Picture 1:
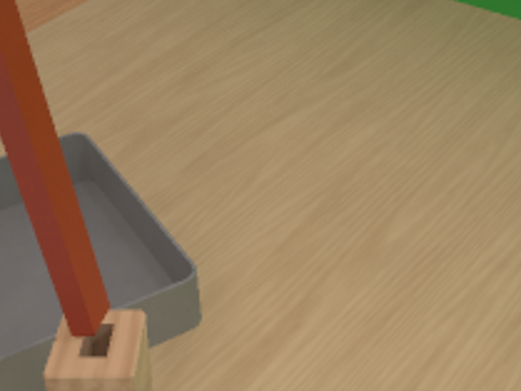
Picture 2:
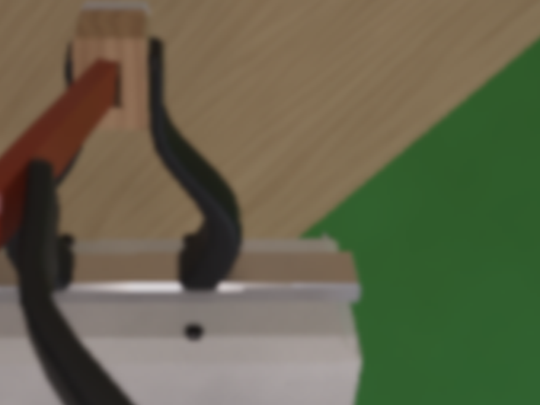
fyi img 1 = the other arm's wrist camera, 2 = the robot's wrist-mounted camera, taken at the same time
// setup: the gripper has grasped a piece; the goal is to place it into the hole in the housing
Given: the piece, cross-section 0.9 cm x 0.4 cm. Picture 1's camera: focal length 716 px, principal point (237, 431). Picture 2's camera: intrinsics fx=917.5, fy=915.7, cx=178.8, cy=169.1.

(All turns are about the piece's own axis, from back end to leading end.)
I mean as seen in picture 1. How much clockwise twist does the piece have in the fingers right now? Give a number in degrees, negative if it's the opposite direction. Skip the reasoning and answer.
8
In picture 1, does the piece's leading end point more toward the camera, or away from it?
away
